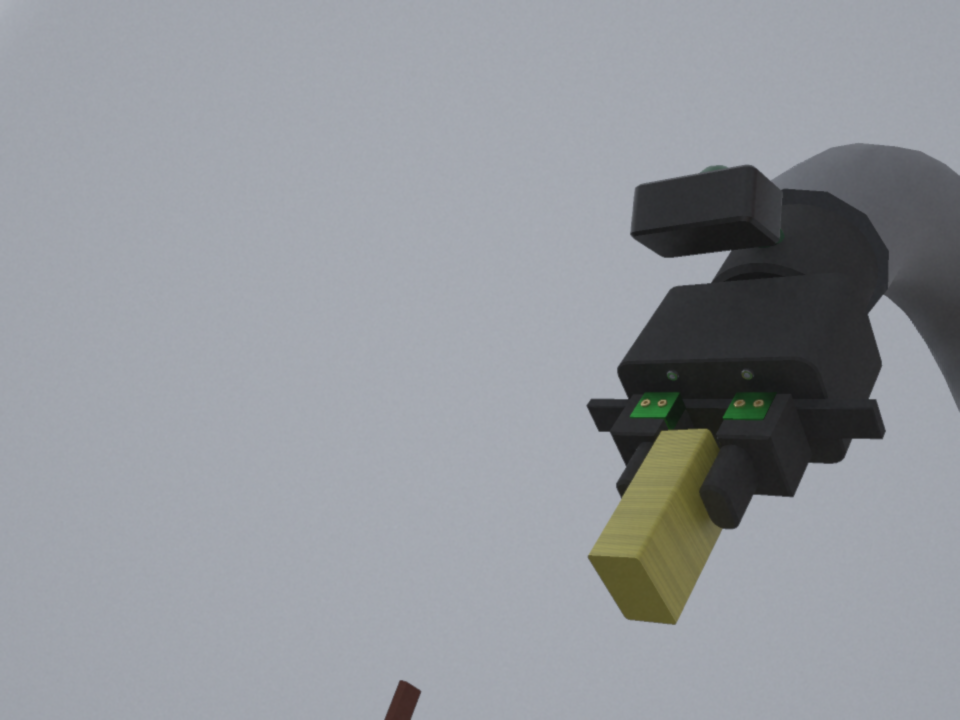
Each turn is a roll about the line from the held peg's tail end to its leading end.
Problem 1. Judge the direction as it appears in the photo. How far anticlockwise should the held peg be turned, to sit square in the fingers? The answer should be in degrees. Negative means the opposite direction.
-5
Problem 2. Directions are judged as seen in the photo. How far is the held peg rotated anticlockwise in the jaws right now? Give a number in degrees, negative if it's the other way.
5
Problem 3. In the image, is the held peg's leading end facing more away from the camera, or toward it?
toward
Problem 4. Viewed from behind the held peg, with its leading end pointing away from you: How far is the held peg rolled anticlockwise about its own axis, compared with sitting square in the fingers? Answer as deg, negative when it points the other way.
-5
